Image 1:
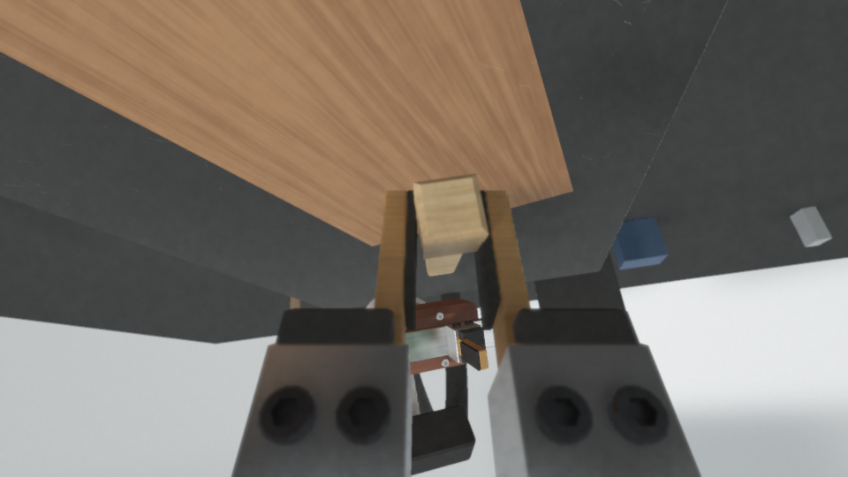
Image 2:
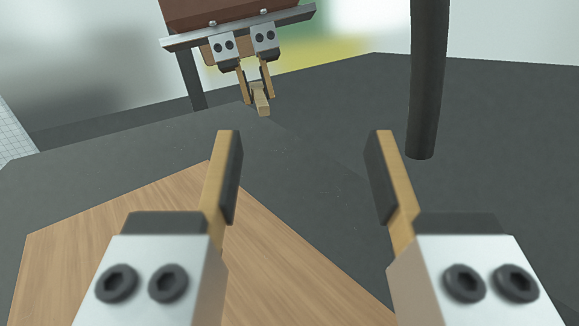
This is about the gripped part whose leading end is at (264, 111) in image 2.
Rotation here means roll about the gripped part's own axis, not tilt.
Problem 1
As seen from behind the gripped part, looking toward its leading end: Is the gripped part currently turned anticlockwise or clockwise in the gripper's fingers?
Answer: Anticlockwise

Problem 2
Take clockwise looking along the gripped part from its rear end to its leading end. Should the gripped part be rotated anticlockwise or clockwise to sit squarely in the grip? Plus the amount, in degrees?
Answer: Clockwise, 8.8°

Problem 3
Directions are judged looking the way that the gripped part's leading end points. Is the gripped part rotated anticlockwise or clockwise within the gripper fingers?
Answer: Anticlockwise
